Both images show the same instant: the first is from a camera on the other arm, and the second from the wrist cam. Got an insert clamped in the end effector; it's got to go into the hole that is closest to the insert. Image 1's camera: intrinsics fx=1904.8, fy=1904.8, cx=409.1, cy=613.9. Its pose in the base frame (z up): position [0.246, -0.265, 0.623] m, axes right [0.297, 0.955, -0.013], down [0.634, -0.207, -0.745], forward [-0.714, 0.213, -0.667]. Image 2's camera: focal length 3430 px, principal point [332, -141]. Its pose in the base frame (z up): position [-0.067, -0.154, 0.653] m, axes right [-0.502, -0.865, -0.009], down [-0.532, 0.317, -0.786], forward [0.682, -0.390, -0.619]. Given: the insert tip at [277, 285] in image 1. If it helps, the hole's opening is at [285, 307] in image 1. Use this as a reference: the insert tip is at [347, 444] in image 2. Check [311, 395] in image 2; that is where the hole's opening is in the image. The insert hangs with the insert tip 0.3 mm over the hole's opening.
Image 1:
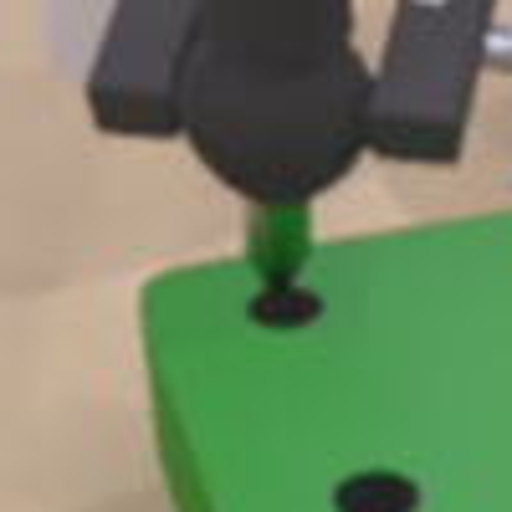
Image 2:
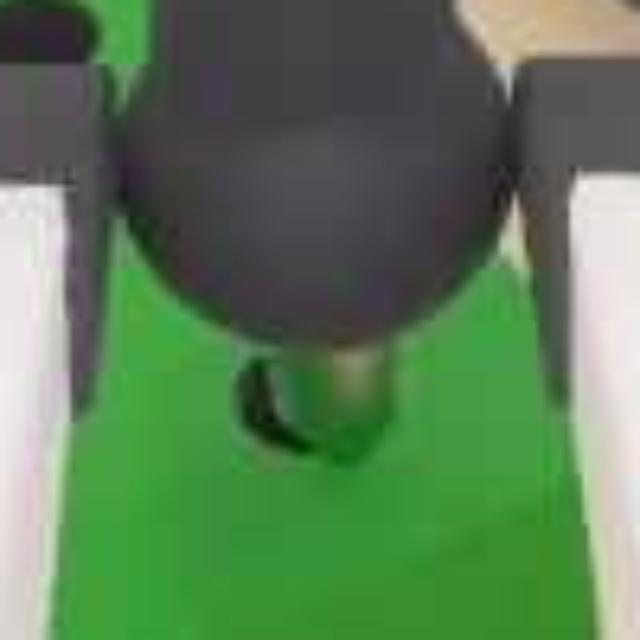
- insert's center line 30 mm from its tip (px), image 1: [278, 50]
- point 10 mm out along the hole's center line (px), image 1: [280, 233]
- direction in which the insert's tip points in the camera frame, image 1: [-0.05, 0.74, 0.67]
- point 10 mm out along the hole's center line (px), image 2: [309, 277]
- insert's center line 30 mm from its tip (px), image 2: [307, 67]
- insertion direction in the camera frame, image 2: [0.01, 0.79, 0.62]
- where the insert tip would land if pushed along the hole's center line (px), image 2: [347, 447]
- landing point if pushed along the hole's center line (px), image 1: [277, 286]
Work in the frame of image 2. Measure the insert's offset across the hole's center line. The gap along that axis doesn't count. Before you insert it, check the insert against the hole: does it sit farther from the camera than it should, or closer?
Closer
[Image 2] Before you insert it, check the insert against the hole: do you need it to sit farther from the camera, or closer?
Farther
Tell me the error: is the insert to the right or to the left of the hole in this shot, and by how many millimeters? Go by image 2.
To the right, 2.1 millimeters
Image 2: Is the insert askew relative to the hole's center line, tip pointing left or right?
right
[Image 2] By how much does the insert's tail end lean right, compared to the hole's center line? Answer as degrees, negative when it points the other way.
-4
